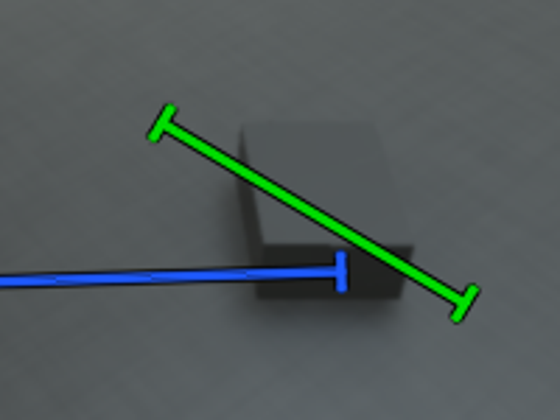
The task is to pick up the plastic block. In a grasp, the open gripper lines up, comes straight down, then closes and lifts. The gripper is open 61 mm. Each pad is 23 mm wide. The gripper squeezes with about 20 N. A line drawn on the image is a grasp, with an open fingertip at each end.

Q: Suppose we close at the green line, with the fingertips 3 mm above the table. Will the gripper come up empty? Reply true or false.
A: false
